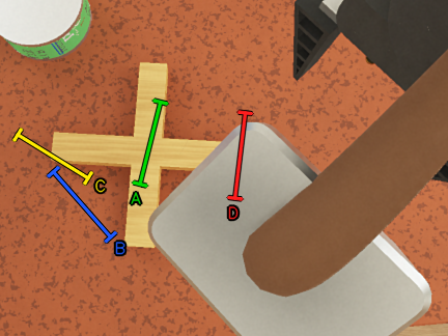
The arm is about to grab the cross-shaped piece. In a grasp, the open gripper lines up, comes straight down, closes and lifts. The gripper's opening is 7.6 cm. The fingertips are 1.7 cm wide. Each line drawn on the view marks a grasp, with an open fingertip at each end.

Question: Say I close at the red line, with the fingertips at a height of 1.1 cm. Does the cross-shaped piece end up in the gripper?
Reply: Yes
